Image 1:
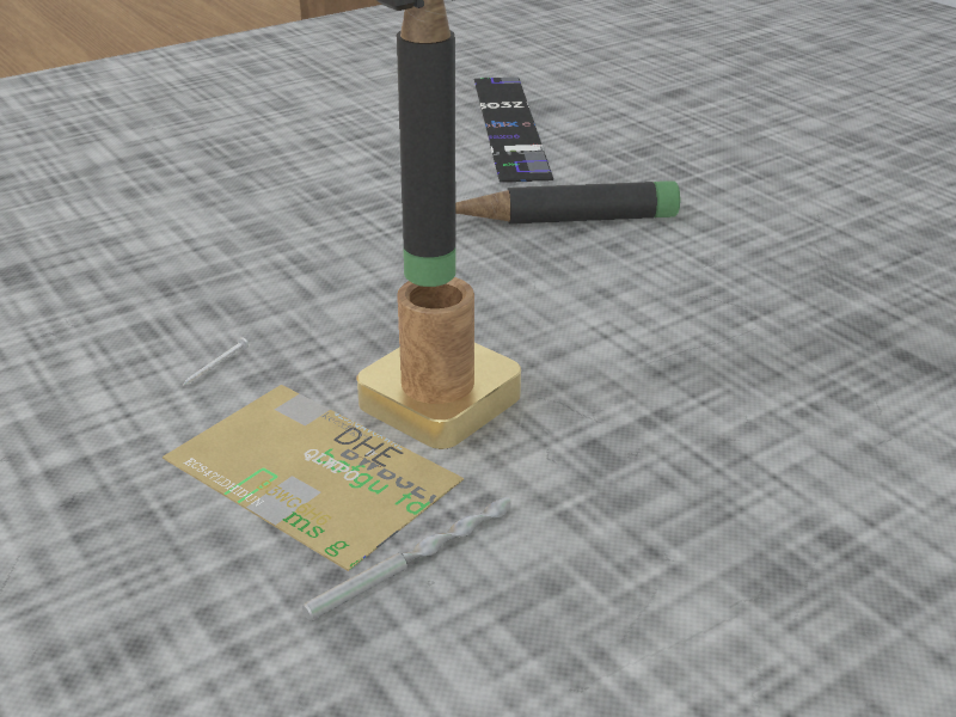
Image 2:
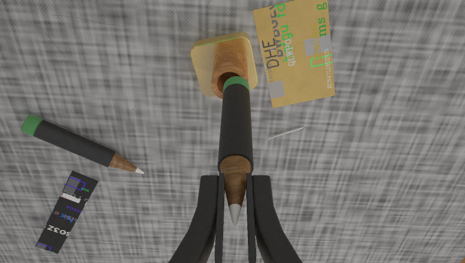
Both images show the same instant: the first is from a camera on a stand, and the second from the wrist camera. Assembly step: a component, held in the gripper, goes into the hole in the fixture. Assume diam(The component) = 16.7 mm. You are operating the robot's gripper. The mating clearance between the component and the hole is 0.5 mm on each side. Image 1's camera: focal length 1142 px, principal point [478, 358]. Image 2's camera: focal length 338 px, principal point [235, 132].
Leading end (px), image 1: [430, 275]
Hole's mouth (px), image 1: [435, 292]
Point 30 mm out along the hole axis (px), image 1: [433, 210]
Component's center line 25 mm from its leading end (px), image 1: [428, 205]
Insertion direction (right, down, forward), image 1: [0.00, 0.83, 0.55]
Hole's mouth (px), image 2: [229, 84]
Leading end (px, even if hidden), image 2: [236, 87]
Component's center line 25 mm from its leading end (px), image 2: [236, 107]
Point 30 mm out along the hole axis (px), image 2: [229, 108]
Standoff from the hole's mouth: 9.5 mm
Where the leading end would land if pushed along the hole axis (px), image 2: [236, 80]
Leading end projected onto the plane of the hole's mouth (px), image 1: [430, 301]
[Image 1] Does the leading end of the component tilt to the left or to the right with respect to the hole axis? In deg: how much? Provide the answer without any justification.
Left, 0.4°
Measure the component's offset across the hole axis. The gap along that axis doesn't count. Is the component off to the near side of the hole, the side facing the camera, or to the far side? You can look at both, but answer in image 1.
near
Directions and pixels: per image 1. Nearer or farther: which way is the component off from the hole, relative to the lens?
Nearer
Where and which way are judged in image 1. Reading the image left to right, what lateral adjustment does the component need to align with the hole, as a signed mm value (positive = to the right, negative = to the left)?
+1.7 mm
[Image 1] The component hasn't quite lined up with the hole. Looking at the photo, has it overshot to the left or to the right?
It has overshot to the left.
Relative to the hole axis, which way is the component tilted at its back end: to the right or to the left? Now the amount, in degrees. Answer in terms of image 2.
Left, 0.4°
